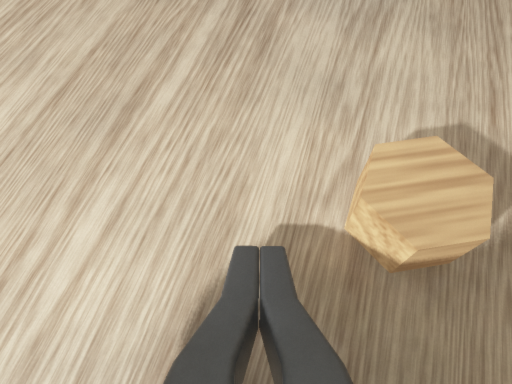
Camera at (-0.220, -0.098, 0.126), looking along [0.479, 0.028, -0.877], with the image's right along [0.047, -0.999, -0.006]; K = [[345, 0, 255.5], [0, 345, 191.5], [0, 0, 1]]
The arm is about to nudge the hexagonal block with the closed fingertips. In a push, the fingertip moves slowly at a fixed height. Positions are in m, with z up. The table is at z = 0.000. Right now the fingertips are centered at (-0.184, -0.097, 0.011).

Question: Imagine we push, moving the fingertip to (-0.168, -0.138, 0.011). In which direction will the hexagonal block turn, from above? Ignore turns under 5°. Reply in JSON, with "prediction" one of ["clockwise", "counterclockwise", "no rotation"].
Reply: {"prediction": "no rotation"}

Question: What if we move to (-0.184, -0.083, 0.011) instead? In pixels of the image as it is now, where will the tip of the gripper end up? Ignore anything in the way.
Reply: (218, 260)

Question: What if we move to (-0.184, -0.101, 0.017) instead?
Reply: (271, 256)

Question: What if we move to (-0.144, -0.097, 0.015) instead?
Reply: (263, 157)

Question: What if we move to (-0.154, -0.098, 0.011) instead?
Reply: (265, 184)

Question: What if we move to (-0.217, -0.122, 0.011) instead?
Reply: (341, 372)
